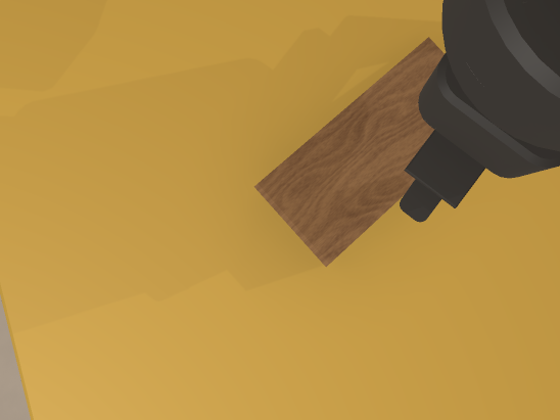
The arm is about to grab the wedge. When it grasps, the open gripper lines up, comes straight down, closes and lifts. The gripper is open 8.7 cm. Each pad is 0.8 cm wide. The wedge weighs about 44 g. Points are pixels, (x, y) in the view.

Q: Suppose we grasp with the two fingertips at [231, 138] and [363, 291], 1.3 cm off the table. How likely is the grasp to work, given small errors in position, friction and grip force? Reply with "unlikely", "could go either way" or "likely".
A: likely
